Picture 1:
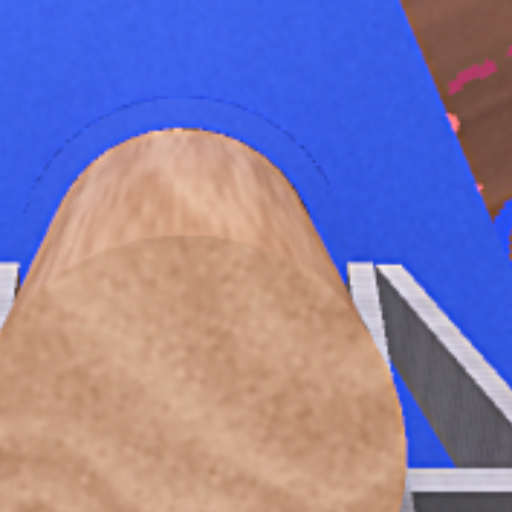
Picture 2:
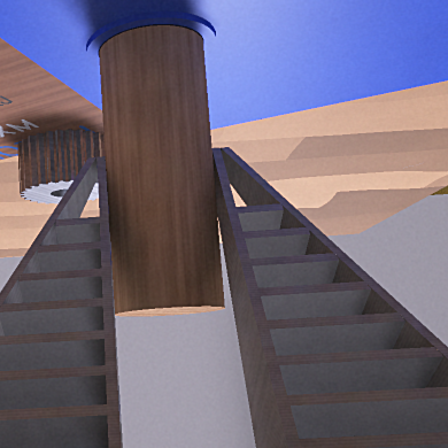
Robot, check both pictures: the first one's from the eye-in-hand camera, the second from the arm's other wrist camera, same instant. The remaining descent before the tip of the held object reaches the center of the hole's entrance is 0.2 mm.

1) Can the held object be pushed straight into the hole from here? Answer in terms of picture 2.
Yes. It's lined up and straight, so guide it straight in.
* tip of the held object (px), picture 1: [181, 264]
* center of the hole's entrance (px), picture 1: [182, 265]
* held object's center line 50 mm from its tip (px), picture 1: [185, 452]
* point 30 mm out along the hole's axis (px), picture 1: [182, 355]
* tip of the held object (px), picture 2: [150, 50]
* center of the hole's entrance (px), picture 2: [150, 49]
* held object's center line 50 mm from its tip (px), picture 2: [169, 307]
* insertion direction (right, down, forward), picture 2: [-0.06, -0.99, 0.13]
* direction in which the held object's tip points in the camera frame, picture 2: [-0.05, -0.99, 0.13]
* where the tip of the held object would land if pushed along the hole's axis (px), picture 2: [150, 49]
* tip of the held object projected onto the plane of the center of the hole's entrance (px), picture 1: [181, 264]
